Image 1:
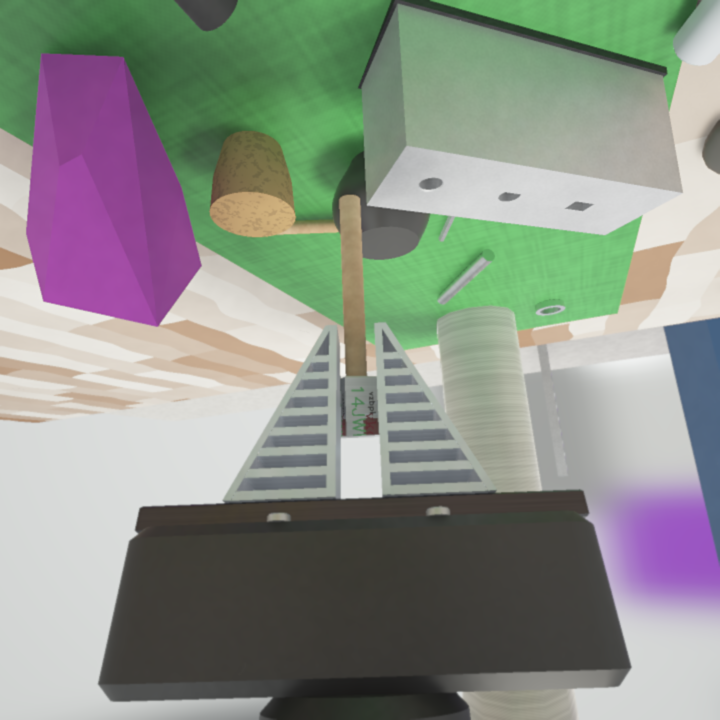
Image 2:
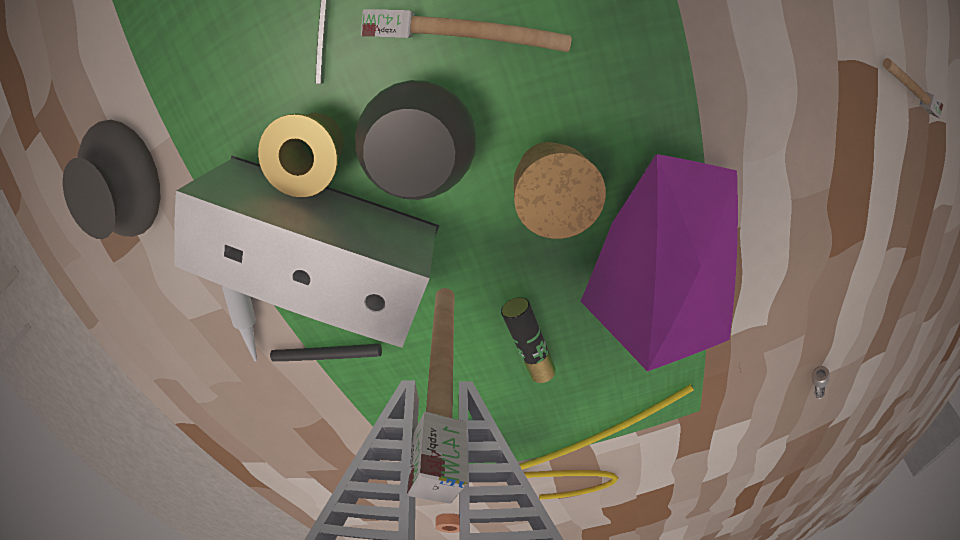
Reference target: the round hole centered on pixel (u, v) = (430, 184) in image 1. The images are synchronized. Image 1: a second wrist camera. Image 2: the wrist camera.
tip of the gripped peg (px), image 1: (349, 200)
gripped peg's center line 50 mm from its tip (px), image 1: (355, 358)
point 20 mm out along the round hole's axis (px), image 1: (435, 247)
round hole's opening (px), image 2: (374, 303)
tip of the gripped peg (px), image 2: (445, 296)
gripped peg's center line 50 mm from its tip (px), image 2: (439, 409)
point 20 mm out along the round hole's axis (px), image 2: (363, 339)
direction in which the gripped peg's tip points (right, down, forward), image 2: [-0.04, -0.49, 0.87]
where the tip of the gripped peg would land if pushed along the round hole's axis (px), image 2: (445, 294)
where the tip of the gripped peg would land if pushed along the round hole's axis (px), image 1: (349, 196)
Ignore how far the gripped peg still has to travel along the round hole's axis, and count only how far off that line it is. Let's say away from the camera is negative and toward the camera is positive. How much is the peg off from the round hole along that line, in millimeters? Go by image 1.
-3.2 mm
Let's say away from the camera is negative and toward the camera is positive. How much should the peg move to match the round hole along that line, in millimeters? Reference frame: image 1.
+3.2 mm
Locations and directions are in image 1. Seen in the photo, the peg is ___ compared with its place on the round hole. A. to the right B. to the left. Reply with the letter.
B
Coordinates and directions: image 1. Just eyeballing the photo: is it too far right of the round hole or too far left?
It's too far left.
